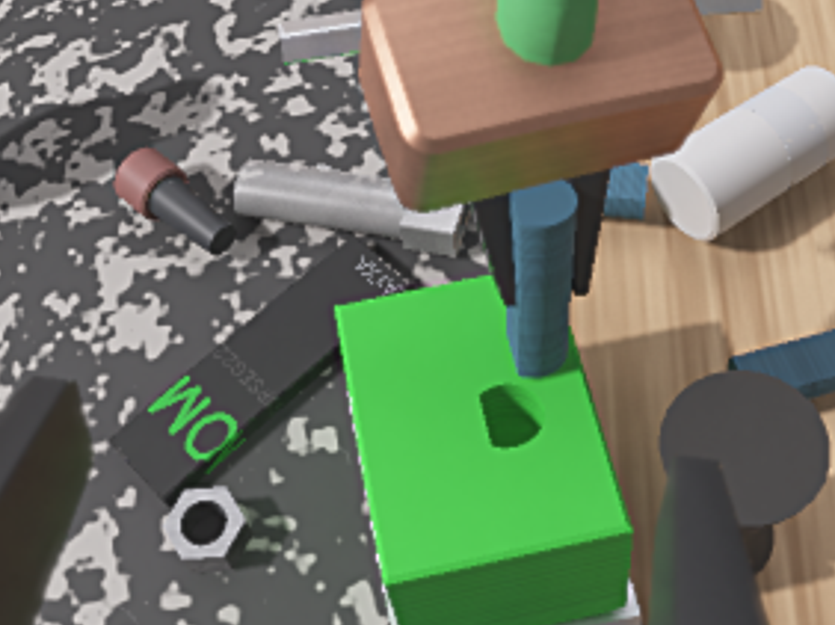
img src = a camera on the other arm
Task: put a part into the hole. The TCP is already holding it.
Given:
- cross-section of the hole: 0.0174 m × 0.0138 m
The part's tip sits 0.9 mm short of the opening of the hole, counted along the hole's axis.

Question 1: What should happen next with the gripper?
Swing the part's tail end 3.0 degrees to the left and 4.1 degrees toward the viewer, pivoting on its tip. Shift the part 6.9 mm to the left and 17.1 mm toward the viewer. Then slide it straight in.
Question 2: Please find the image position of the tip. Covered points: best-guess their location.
x=532, y=350
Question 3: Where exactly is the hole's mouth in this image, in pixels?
x=506, y=415
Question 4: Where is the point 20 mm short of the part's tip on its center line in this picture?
x=533, y=292
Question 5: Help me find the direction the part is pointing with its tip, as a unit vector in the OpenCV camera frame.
[-0.06, 0.52, 0.85]
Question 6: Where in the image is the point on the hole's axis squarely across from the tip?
x=506, y=413
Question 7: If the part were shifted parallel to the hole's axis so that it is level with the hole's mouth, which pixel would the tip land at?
x=532, y=352
